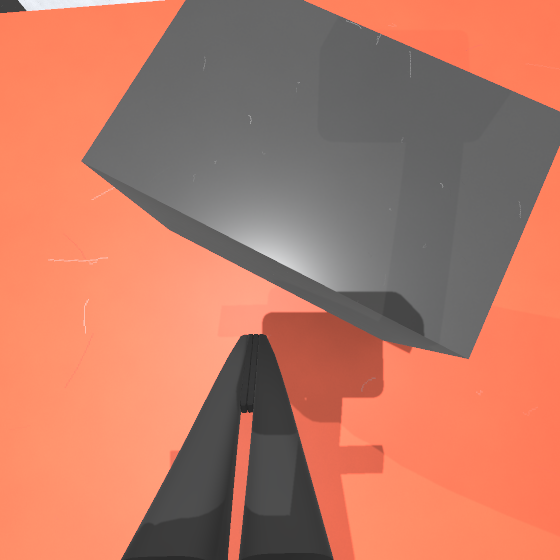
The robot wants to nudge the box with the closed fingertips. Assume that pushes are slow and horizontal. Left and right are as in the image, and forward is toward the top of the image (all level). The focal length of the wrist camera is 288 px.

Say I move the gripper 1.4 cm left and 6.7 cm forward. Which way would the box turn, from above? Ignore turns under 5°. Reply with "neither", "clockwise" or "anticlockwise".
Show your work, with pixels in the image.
The push goes from [253, 337] to [224, 192].
In the image, it goes mostly up.
The center of mass is at [314, 189].
The push's line passes left of the center of mass.
Pushing up, left of the center of mass, turns it clockwise.
Answer: clockwise

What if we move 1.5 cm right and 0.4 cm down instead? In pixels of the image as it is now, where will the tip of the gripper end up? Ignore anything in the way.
[287, 337]

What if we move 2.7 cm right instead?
[315, 337]

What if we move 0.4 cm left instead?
[244, 337]

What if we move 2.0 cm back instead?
[253, 386]
